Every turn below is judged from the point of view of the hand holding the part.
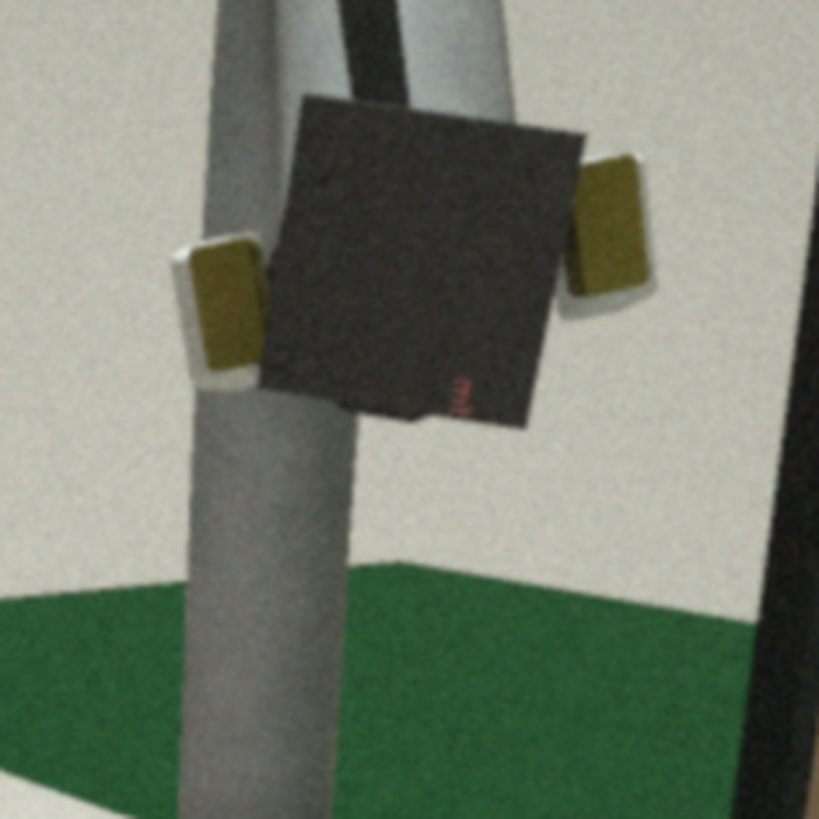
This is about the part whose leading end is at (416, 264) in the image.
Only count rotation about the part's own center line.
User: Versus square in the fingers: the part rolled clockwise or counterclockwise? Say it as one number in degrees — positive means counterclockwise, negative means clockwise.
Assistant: 19
